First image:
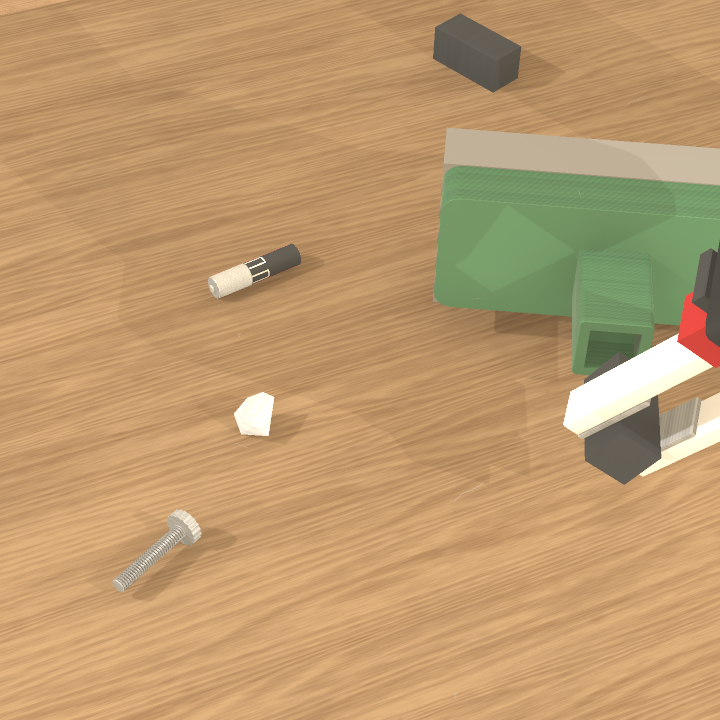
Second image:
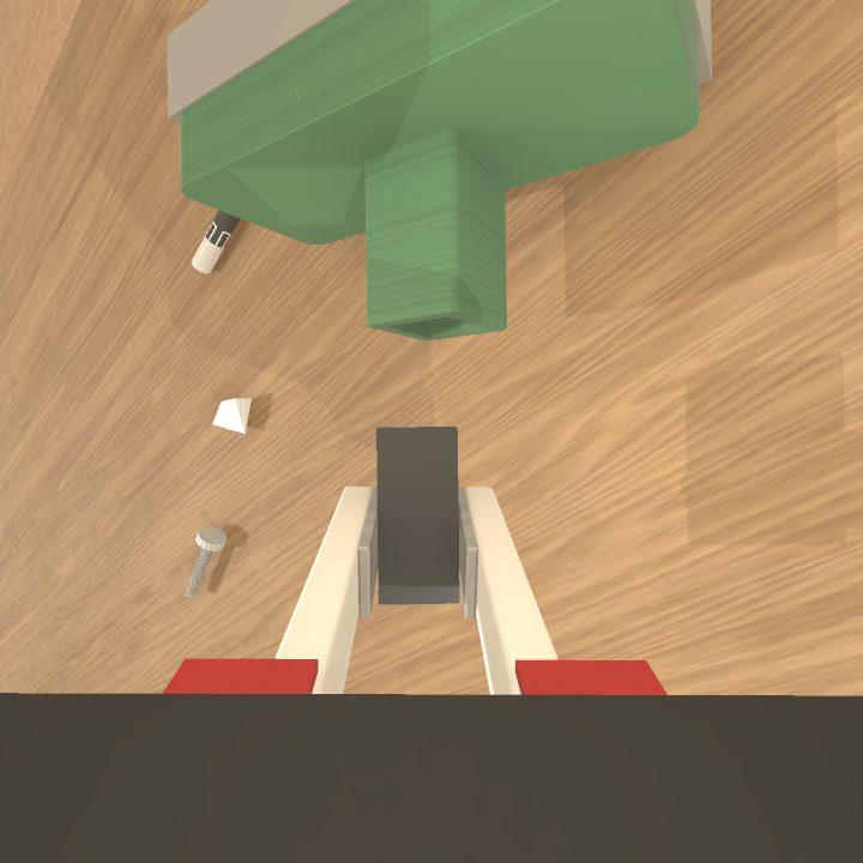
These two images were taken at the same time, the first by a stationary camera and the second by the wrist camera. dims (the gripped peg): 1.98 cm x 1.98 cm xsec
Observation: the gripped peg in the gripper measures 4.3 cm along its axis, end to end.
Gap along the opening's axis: 28 mm
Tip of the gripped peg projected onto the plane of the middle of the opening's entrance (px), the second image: (415, 320)
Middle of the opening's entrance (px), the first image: (612, 351)
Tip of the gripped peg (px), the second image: (417, 427)
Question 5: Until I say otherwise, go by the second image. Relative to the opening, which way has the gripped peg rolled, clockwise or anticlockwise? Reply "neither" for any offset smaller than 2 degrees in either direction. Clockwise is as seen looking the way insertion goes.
Clockwise
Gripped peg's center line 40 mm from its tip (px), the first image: (622, 453)
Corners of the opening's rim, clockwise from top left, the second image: (386, 327), (450, 316), (488, 329), (428, 337)
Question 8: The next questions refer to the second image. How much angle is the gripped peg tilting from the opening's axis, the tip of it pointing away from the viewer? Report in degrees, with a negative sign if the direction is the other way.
0
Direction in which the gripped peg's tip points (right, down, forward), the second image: [-0.01, -1.00, 0.01]
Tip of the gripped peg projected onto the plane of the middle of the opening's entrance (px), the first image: (618, 329)
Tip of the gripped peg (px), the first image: (620, 378)
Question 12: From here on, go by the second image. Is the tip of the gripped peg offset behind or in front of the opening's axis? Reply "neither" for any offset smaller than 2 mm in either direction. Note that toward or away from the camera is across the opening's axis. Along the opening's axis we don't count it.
In front
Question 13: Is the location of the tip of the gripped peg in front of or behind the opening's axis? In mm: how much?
In front, 11 mm
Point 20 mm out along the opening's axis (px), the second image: (439, 398)
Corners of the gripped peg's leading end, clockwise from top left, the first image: (584, 379), (619, 351), (657, 376), (621, 403)
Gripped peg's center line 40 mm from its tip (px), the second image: (419, 579)
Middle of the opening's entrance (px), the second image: (438, 328)
